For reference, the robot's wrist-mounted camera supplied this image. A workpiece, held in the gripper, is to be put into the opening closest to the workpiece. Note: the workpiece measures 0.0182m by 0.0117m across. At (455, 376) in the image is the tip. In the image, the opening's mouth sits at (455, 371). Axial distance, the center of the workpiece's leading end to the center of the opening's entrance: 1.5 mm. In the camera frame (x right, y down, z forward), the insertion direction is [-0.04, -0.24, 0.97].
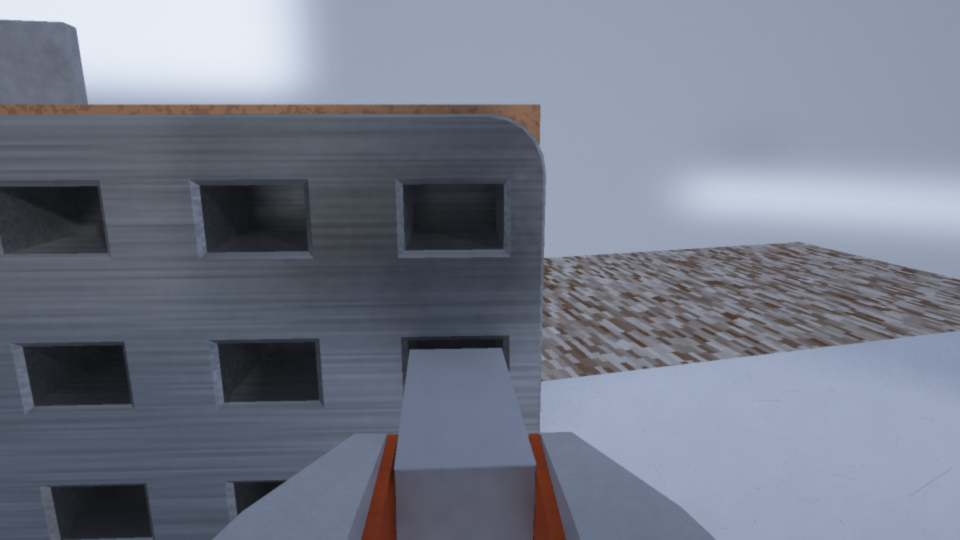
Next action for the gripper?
It's lined up and straight, so slide it straight in.
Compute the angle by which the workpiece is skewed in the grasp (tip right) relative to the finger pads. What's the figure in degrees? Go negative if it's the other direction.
-2
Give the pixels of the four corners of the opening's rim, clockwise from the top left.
(407, 342), (503, 341), (503, 399), (409, 401)
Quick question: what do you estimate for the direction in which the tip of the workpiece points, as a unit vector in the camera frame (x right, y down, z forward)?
[-0.07, -0.22, 0.97]
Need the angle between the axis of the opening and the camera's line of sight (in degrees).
23
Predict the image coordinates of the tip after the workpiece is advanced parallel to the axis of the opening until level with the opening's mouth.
(455, 373)
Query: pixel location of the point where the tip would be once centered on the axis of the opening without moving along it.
(455, 374)
